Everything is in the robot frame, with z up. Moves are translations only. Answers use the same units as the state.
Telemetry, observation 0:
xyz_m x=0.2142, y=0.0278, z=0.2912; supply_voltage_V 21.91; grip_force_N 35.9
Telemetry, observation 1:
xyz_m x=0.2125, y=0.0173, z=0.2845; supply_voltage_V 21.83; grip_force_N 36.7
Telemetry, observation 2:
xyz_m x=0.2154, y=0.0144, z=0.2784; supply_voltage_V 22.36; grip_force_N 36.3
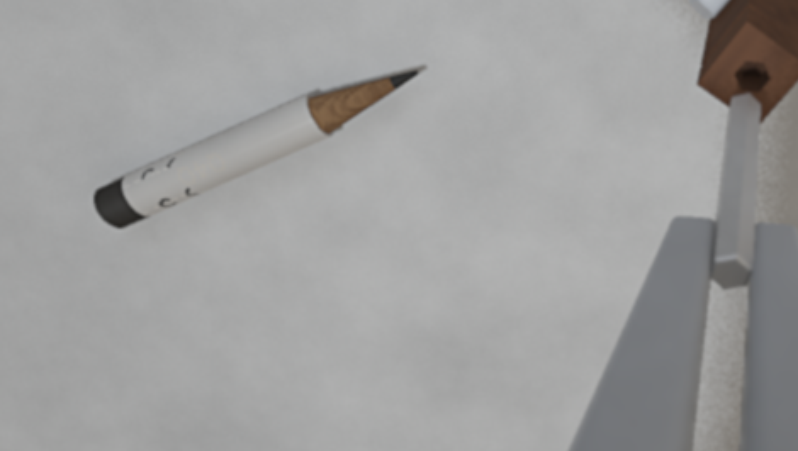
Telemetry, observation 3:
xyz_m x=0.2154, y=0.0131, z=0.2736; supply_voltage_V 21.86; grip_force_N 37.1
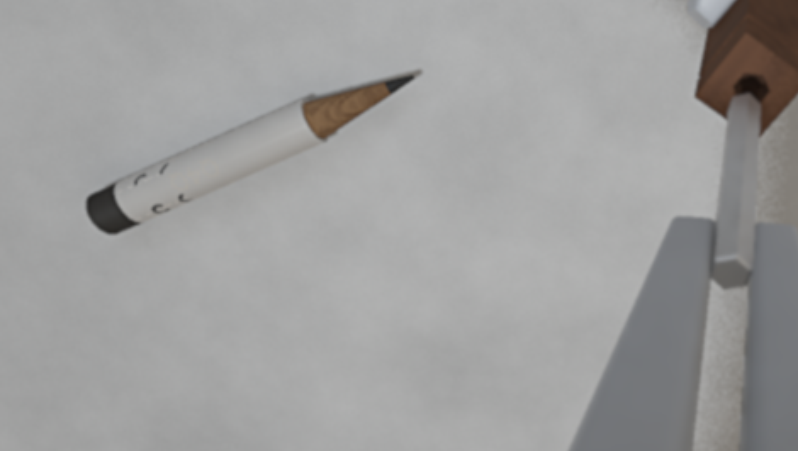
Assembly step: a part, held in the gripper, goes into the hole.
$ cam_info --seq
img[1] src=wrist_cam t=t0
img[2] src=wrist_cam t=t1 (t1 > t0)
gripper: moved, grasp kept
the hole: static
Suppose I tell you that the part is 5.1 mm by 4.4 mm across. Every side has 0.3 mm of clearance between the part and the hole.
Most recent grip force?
37.1 N

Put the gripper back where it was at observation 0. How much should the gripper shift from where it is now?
x=-0.0012, y=0.0147, z=0.0176
